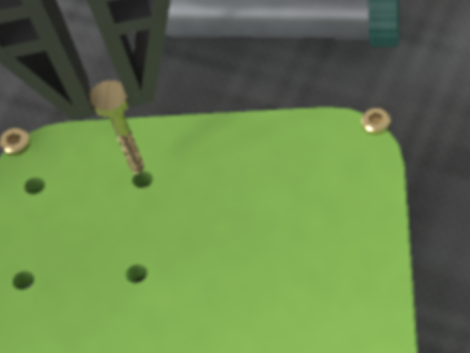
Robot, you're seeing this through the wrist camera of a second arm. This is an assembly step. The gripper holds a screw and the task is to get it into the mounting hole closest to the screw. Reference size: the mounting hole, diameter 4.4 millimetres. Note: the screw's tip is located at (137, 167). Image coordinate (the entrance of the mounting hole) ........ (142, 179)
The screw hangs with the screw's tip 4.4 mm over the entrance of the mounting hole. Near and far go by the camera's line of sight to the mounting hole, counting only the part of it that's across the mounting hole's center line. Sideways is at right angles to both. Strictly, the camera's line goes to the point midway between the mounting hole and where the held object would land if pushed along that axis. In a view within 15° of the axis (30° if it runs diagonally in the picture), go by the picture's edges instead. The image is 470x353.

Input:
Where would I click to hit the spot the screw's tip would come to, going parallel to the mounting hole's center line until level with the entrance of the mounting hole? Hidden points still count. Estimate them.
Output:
(142, 179)
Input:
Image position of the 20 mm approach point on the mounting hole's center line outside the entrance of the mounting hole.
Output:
(119, 122)
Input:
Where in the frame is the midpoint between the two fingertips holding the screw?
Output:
(109, 93)
